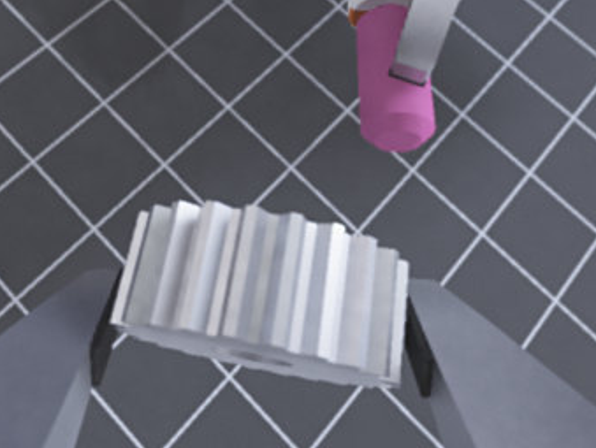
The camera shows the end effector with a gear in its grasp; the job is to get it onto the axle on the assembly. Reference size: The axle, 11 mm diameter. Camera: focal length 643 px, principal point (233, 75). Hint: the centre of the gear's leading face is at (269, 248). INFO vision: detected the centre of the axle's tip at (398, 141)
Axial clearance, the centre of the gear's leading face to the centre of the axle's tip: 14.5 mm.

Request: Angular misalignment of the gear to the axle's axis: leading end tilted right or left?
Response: Right

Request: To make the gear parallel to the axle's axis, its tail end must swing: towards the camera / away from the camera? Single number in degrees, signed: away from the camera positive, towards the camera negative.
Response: -3

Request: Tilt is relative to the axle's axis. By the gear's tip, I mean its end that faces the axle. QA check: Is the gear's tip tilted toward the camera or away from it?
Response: The tip is tilted 3° toward the camera.

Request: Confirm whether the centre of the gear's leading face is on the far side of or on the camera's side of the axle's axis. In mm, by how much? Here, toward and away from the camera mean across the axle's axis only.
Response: Far side, 7.5 mm
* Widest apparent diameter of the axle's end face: 48 px
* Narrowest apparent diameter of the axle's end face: 21 px
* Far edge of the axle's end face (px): (396, 152)
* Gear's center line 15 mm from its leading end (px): (251, 353)
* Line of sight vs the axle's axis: 63°
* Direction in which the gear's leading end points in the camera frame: [0.19, -0.87, 0.46]
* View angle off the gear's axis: 77°
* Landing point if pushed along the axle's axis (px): (272, 162)
